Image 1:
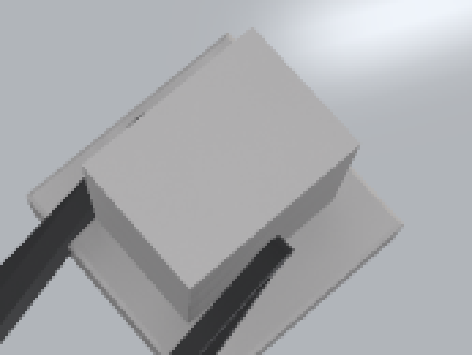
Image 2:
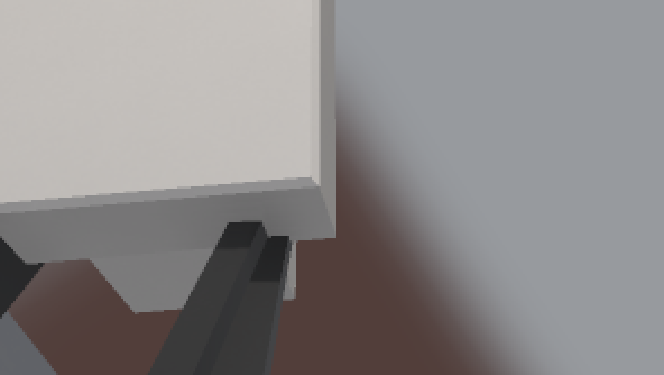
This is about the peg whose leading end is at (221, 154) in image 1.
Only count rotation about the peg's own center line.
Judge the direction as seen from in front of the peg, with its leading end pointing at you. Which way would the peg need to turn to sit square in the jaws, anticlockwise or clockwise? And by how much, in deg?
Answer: anticlockwise, 5°
